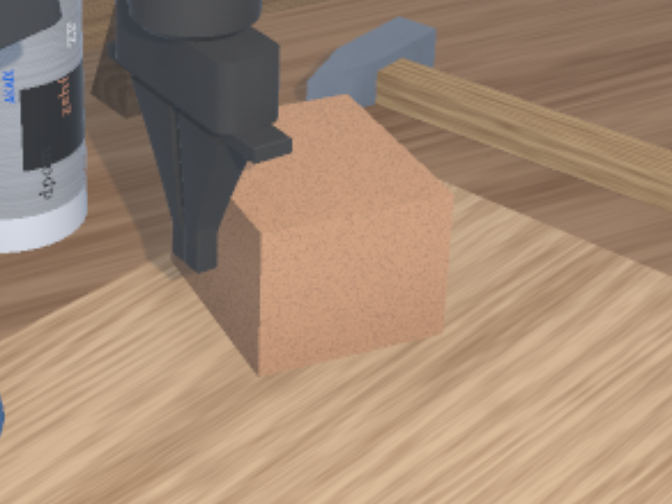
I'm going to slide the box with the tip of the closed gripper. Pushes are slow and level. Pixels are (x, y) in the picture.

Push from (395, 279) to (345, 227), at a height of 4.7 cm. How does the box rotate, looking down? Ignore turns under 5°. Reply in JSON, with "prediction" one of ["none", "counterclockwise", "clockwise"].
{"prediction": "none"}
